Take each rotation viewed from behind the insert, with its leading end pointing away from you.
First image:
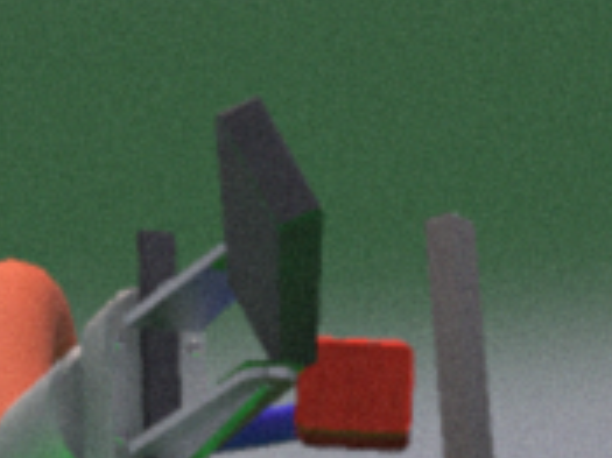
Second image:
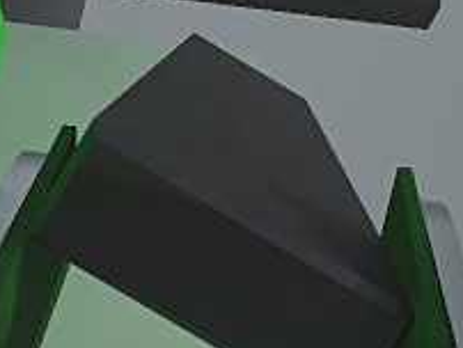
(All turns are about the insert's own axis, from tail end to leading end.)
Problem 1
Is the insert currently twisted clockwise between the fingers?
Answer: yes

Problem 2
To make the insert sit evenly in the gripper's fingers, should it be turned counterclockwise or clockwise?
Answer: counterclockwise

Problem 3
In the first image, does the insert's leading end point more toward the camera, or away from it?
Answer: toward
